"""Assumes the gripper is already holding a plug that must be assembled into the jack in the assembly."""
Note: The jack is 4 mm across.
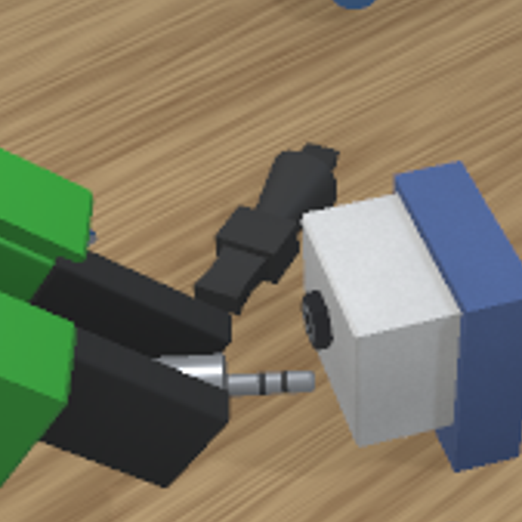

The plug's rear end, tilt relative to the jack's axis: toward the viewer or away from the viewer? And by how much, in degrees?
Hard to tell from this view: probably between 13 degrees toward and 22 degrees away. A closer look or another angle would help.
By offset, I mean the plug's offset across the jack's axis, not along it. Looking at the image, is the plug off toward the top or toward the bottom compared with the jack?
It's off toward the bottom of the image.
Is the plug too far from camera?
No
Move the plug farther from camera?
Yes
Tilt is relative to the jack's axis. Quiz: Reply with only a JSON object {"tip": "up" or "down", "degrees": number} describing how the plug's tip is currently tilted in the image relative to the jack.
{"tip": "down", "degrees": 10}
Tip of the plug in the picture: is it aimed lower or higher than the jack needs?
lower
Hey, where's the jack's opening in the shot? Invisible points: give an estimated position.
[308, 322]
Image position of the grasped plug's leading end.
[314, 380]
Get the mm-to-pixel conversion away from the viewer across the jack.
1.1
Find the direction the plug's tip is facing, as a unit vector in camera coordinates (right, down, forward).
[1.00, -0.06, -0.02]
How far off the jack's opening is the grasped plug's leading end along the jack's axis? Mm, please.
2.9 mm
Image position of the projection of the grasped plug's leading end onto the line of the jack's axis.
[291, 326]
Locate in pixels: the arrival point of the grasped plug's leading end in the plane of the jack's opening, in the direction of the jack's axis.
[332, 376]
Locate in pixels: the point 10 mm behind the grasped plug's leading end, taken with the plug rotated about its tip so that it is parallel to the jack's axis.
[253, 395]
